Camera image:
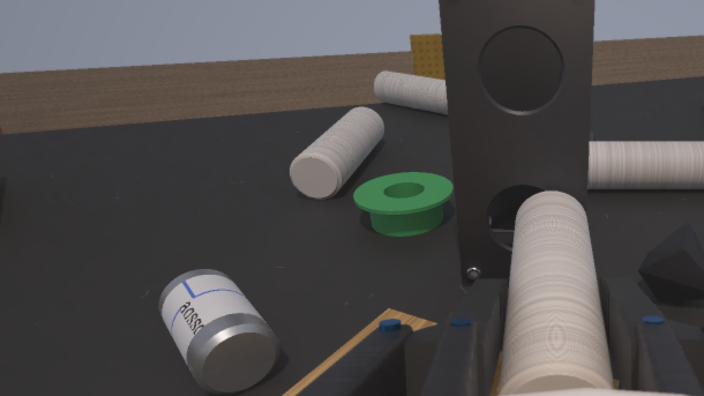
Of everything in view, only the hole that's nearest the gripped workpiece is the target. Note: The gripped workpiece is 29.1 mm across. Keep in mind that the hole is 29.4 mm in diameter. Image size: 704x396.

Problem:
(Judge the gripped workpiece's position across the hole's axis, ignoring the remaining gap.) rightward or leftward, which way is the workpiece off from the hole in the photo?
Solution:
rightward

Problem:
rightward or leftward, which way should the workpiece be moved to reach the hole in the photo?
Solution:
leftward
